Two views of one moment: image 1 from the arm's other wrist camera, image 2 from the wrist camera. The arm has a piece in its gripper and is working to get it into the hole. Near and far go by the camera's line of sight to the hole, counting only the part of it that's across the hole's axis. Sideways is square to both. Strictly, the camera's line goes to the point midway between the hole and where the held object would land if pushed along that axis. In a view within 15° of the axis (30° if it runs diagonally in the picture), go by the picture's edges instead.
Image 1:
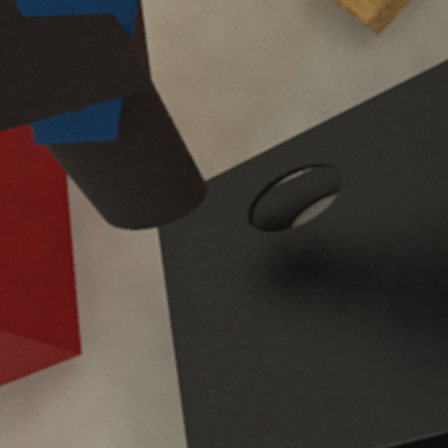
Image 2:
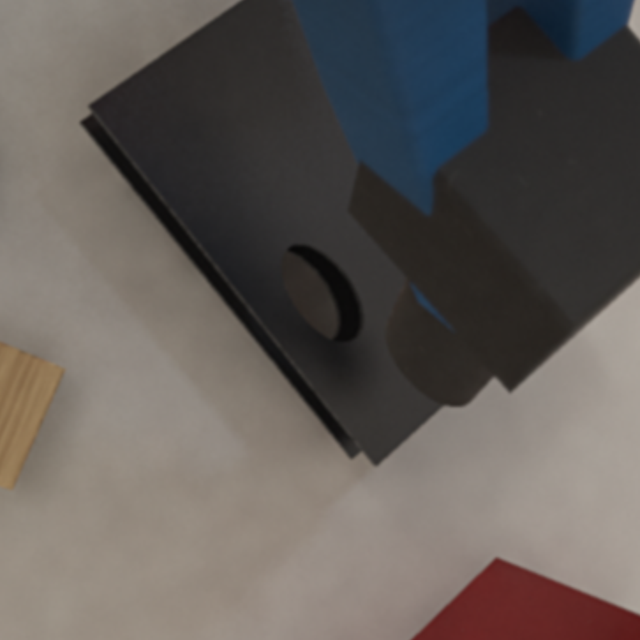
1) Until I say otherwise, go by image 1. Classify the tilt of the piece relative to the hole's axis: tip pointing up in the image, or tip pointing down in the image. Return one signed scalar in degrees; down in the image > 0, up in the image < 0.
15
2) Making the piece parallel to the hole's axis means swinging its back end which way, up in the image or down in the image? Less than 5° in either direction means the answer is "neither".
Down
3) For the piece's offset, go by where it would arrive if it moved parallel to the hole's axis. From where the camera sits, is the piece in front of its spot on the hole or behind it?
behind
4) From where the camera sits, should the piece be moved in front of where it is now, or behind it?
in front
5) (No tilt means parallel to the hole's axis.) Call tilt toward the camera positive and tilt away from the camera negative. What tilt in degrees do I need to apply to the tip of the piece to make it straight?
+16°
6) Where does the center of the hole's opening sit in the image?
(293, 198)
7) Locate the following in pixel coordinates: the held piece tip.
(154, 202)
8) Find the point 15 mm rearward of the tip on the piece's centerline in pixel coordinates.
(136, 174)
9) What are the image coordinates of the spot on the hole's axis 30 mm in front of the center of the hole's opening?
(226, 156)
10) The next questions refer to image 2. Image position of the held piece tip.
(429, 361)
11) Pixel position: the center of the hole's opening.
(323, 294)
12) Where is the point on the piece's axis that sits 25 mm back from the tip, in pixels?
(452, 326)
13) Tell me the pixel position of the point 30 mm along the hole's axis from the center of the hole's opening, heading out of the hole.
(367, 287)
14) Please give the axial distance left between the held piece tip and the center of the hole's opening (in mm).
30
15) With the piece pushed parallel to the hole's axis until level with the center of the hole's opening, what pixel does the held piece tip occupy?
(382, 359)
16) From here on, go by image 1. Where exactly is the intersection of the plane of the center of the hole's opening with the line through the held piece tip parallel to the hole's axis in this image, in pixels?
(223, 237)
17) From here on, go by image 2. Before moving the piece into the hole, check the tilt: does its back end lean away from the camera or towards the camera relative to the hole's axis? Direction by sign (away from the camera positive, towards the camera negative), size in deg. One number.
-12
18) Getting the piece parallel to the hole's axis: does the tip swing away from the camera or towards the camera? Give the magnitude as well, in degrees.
12° towards
